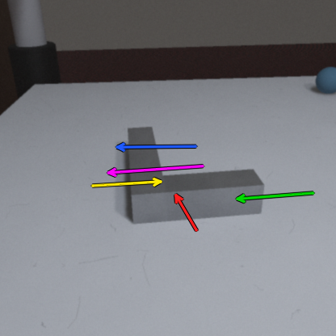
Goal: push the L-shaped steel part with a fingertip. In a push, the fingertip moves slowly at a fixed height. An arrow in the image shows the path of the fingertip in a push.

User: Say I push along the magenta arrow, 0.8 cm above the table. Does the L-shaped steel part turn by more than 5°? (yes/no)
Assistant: yes
